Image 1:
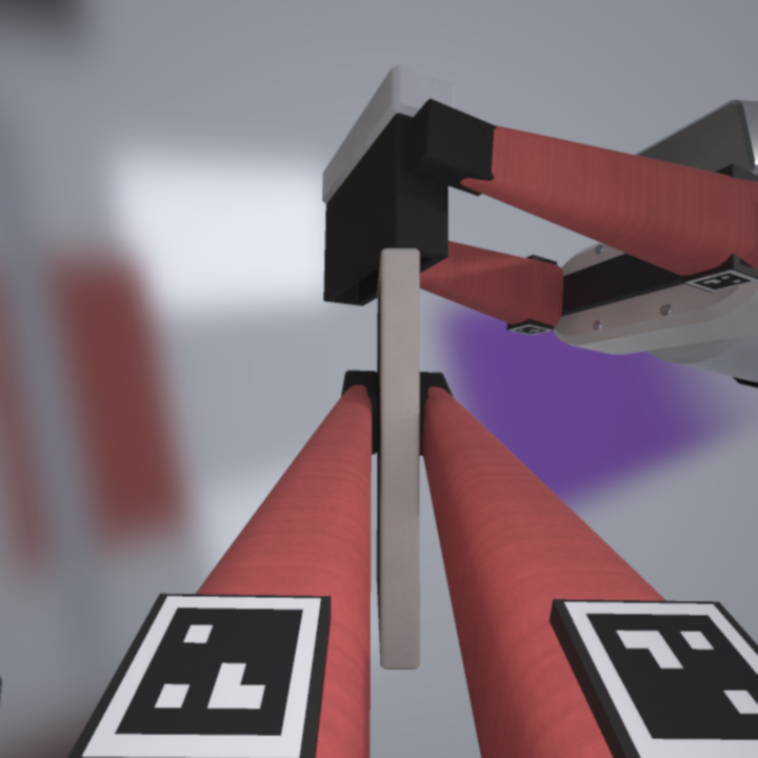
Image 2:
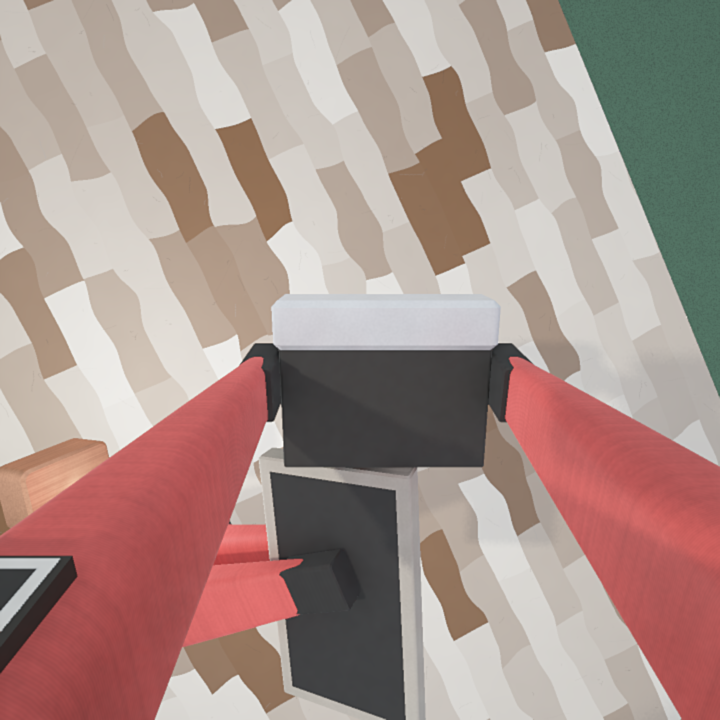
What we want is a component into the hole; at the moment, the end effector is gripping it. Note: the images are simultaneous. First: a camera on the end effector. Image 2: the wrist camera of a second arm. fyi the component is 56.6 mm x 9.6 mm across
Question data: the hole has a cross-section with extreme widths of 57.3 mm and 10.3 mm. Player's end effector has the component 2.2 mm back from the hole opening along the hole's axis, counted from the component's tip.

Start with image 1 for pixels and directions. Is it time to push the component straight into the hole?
No. Tilt the component's rear end 4 degrees nearer to the camera, pivoting on its tip. Roll it 23 degrees clockwise, as seen from its rear end. Shift the component 5.8 mm to the left and 15.4 mm further from the camera. Then push it straight in.
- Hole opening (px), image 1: [376, 282]
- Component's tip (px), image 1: [394, 275]
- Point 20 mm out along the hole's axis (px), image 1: [375, 341]
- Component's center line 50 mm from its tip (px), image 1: [394, 440]
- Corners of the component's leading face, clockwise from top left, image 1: [384, 248], [417, 248], [401, 293], [379, 293]
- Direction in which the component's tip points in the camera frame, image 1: [0.00, -1.00, 0.03]
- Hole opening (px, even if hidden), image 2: [382, 456]
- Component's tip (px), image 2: [334, 460]
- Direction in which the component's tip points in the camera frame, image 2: [-0.06, -0.98, -0.21]
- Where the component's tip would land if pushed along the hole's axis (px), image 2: [334, 454]
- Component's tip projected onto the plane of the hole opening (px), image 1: [394, 268]
